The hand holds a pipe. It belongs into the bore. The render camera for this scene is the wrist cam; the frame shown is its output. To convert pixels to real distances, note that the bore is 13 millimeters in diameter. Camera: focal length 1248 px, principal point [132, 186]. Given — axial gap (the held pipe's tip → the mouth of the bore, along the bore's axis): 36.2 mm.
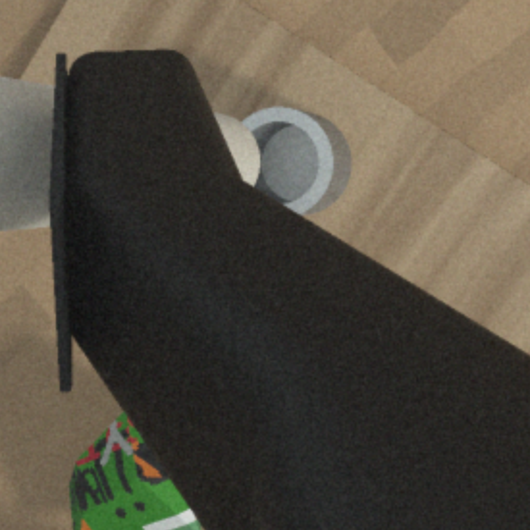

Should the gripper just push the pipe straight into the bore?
Yes. It's lined up and straight, so guide it straight in.
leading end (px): [212, 161]
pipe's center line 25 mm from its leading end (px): [150, 159]
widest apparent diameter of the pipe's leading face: 97 px
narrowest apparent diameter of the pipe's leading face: 92 px
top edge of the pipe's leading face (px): [213, 113]
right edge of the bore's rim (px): [318, 162]
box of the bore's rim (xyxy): [237, 121, 318, 204]
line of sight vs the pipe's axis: 16.0°
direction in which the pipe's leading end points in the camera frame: [0.34, -0.01, 0.94]
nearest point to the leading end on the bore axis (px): [214, 160]
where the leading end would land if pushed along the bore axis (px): [276, 163]
